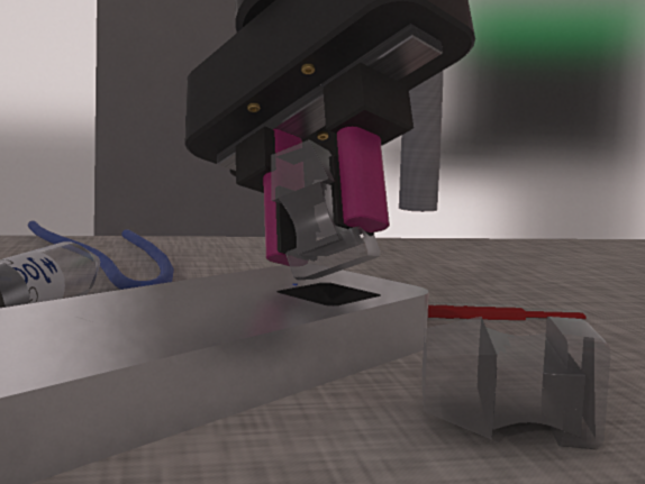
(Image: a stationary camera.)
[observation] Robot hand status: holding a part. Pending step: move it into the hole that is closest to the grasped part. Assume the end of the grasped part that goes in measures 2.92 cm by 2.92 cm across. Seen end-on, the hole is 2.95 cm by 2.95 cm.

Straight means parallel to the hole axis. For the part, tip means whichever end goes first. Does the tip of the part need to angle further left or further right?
Further left
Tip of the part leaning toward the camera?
Yes
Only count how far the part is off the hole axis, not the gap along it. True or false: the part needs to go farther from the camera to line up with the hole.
False
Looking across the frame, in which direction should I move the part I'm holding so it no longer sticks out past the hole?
To the left.
